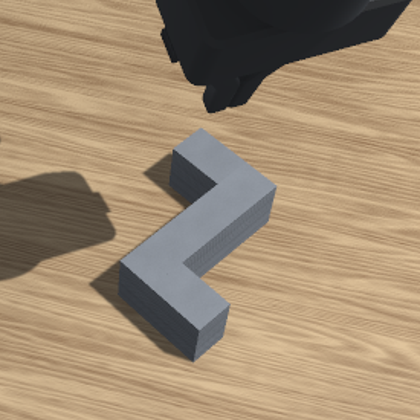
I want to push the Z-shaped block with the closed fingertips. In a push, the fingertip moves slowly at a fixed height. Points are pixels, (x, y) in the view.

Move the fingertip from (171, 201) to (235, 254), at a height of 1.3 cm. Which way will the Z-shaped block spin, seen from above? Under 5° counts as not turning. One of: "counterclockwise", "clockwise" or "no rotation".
clockwise
